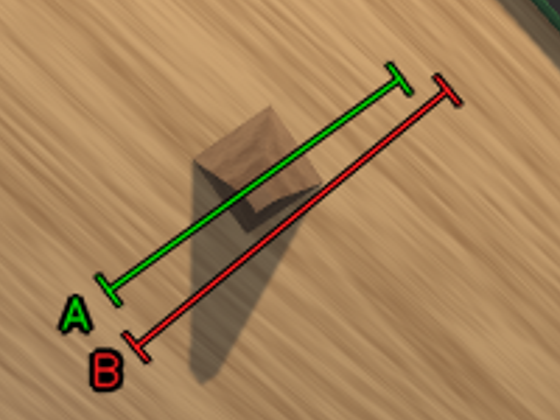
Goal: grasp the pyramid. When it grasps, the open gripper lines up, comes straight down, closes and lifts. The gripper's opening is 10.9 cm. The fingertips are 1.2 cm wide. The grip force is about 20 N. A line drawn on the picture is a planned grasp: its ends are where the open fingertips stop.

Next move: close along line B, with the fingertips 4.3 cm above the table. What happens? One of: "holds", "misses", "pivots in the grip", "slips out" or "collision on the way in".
misses
